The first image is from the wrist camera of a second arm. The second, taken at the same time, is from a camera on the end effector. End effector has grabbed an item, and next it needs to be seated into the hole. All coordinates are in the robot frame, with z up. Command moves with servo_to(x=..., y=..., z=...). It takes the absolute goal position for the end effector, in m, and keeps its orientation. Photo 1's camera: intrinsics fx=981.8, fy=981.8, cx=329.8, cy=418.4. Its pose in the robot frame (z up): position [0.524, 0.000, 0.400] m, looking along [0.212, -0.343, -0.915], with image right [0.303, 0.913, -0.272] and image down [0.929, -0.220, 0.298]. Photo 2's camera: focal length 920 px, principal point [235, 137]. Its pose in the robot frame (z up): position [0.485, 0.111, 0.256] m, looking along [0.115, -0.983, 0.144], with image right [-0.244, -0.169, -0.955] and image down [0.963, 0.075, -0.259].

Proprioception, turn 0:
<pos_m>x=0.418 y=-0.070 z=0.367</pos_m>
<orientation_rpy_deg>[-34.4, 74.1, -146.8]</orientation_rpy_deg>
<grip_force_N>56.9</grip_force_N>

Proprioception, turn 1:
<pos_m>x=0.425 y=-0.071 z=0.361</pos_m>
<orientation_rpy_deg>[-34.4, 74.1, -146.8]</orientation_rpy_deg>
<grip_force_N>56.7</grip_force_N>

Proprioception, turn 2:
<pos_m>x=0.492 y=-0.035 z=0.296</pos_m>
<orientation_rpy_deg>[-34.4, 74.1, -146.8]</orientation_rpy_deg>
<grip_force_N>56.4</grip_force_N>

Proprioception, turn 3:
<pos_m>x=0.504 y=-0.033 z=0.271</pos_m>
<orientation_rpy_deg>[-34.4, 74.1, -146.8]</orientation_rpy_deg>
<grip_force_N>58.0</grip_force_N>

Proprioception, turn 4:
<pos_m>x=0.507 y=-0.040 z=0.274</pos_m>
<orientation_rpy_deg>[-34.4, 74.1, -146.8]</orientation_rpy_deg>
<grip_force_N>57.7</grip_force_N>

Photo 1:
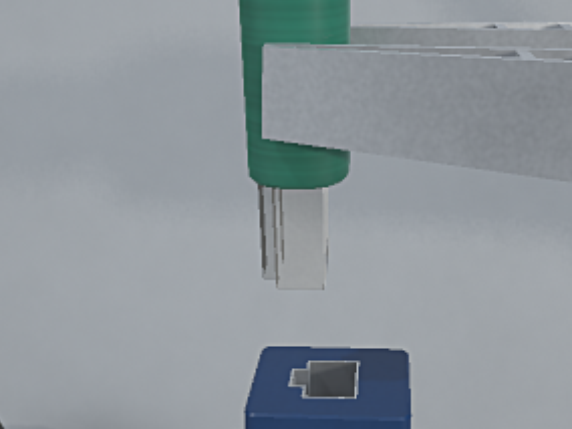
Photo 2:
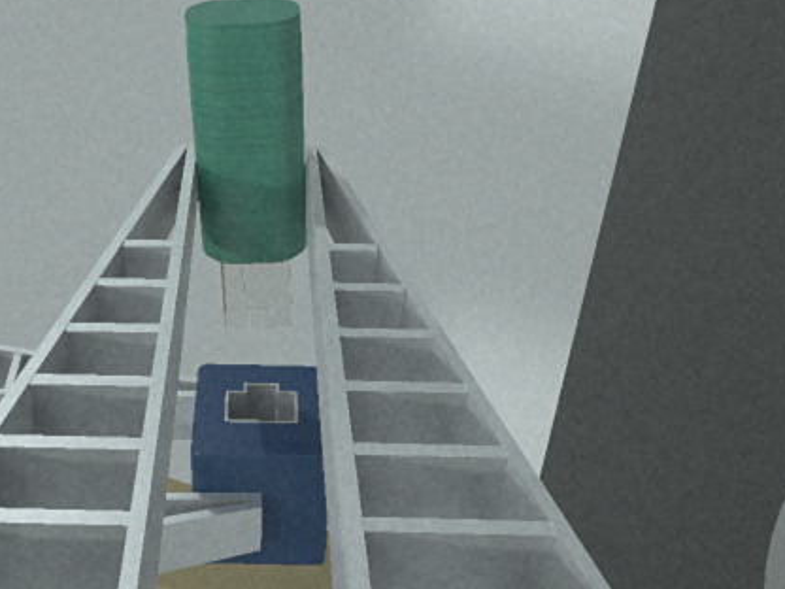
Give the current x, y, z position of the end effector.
x=0.507 y=-0.040 z=0.274
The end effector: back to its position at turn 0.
servo_to(x=0.418, y=-0.070, z=0.367)
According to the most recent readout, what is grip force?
57.7 N
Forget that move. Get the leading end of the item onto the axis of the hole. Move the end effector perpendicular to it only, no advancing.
servo_to(x=0.508, y=-0.036, z=0.272)
